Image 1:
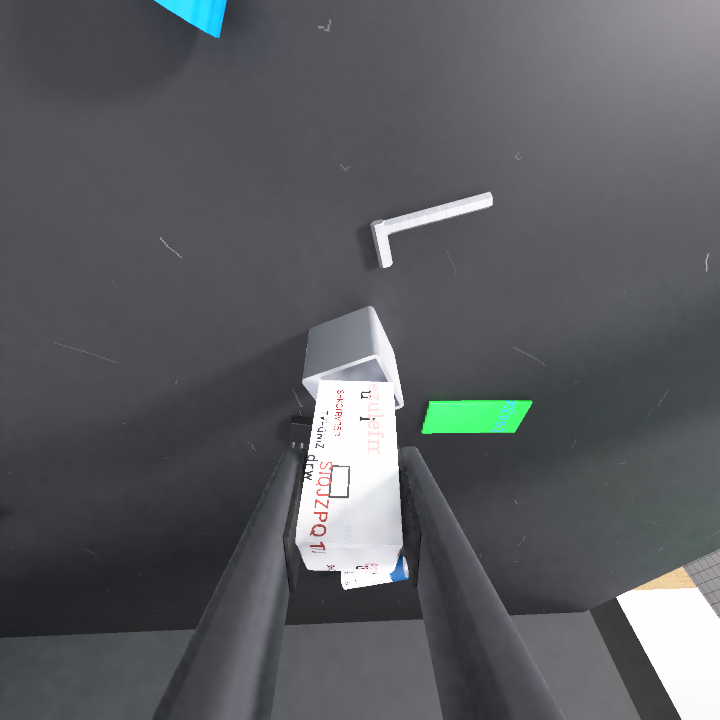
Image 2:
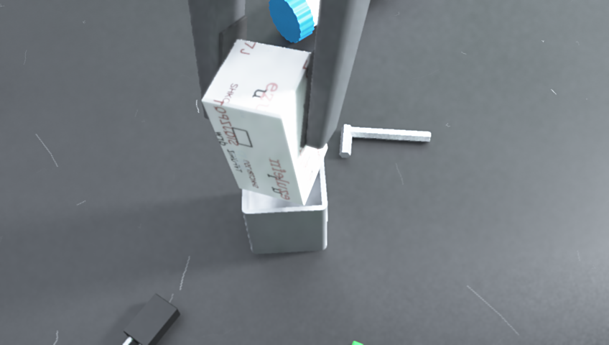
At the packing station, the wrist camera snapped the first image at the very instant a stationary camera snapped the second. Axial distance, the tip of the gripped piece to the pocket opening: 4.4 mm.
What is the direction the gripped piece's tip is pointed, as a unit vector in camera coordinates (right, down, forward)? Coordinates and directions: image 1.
[0.03, -0.71, 0.70]
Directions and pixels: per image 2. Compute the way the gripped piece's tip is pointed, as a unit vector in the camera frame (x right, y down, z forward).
[0.12, 0.53, 0.84]
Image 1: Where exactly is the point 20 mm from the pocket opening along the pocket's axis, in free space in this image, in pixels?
x=357, y=437
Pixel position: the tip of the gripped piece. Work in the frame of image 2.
x=284, y=169
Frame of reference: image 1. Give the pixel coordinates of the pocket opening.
x=355, y=394
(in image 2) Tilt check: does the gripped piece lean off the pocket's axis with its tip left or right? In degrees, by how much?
right, 6°
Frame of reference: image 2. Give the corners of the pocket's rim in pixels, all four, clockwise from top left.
x=247, y=149, x=317, y=145, x=322, y=205, x=246, y=209
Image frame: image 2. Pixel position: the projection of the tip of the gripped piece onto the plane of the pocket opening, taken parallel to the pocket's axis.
x=284, y=175
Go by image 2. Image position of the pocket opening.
x=283, y=176
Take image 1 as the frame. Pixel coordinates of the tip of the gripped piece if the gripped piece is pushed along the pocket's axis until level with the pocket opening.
x=356, y=393
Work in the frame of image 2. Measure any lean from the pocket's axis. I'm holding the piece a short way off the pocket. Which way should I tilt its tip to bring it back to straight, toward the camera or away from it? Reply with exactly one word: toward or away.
toward
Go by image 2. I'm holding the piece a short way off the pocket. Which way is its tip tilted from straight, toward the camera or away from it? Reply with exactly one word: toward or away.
away
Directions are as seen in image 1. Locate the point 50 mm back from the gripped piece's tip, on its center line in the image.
x=349, y=553
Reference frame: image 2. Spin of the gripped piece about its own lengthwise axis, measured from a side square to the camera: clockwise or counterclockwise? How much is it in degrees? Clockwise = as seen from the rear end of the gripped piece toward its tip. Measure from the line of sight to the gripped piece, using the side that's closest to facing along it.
clockwise, 34°
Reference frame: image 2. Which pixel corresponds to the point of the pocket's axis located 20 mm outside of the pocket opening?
x=280, y=143
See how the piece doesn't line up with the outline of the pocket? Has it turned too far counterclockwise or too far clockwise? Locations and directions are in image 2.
clockwise
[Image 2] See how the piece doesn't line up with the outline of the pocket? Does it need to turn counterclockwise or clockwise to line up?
counterclockwise
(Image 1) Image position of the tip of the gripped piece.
x=356, y=401
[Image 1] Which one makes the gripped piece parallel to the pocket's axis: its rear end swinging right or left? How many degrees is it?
right, 4°
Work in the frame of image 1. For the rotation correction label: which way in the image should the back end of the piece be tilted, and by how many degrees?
Right, 4°
